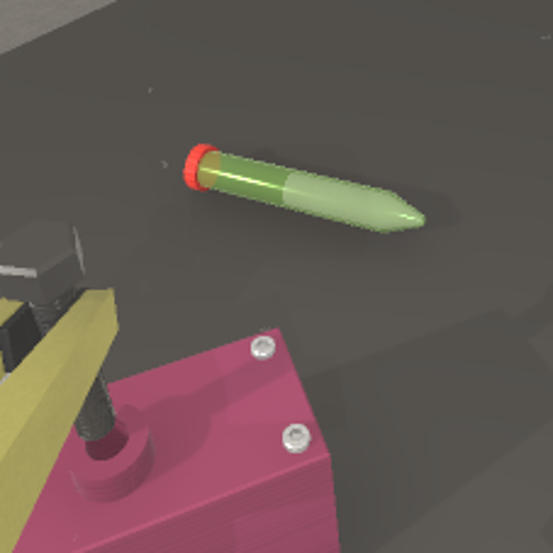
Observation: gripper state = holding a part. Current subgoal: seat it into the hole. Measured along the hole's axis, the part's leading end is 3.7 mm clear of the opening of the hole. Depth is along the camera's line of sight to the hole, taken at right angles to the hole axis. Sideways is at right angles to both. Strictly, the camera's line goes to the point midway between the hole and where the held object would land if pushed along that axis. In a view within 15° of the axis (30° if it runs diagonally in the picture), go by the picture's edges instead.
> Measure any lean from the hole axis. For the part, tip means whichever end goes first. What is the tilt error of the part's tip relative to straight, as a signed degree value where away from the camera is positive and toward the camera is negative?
+2°
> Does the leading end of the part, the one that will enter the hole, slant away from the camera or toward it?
away
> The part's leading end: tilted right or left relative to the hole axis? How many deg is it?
0 degrees
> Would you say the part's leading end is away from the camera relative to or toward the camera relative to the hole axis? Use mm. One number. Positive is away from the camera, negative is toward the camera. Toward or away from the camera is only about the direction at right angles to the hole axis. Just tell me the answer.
+1.8
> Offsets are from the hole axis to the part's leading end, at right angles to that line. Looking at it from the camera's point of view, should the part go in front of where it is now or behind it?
front
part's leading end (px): (96, 423)
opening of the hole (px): (107, 439)
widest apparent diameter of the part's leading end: 43 px
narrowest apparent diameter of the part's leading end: 31 px
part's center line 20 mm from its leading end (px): (74, 358)
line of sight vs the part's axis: 38 degrees
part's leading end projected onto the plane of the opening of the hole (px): (100, 435)
